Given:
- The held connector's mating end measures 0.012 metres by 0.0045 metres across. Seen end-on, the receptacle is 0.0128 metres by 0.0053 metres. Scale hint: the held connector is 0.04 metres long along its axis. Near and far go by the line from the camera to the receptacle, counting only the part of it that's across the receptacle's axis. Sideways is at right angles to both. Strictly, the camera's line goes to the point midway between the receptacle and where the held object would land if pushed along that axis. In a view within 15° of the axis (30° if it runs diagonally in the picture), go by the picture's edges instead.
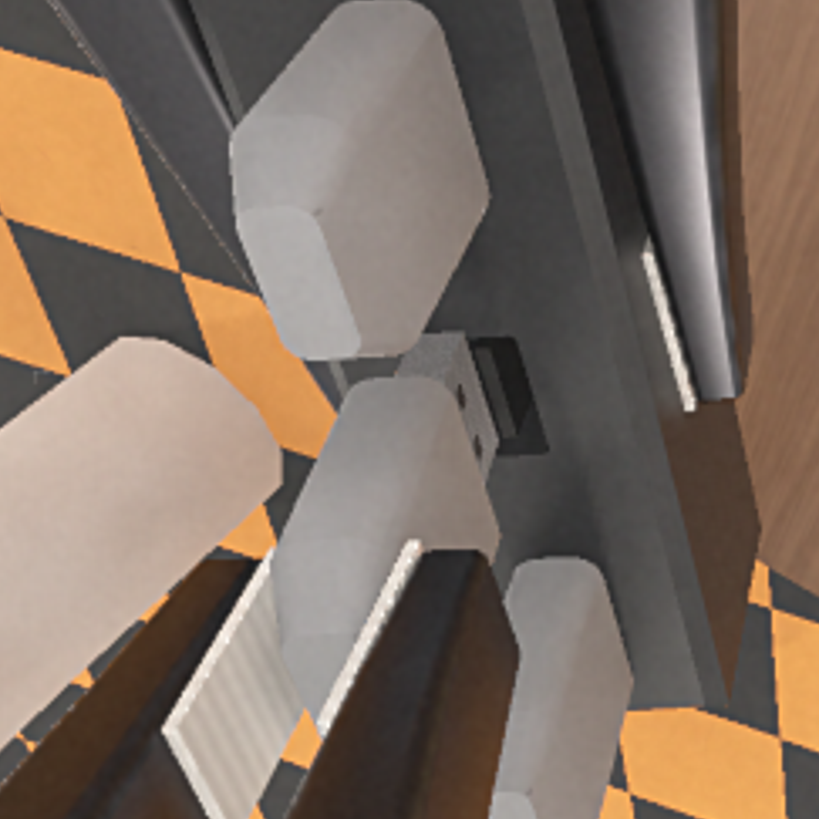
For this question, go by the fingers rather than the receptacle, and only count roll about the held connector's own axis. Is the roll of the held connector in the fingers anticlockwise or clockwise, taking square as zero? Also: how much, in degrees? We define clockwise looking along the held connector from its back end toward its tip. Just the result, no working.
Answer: 0°
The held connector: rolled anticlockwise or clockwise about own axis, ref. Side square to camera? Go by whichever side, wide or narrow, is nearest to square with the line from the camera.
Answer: Anticlockwise
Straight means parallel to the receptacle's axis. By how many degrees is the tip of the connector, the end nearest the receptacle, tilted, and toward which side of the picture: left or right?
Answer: 2° to the left
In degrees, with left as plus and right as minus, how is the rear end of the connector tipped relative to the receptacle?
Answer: -2°
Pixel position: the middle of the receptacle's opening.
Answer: [504, 397]
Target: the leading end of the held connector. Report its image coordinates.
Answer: [456, 389]
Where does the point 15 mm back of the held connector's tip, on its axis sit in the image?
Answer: [419, 489]
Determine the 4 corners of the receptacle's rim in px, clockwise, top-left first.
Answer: [454, 339], [515, 335], [551, 453], [493, 457]
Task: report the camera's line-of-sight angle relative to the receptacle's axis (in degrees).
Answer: 37
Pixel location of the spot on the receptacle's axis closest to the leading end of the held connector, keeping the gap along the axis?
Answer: [503, 399]
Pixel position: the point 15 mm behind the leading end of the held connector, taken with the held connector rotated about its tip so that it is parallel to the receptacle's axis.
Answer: [409, 489]
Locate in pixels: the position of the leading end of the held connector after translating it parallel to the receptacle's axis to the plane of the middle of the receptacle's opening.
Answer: [457, 387]
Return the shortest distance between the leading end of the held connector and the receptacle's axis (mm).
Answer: 4.0
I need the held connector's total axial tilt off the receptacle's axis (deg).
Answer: 3
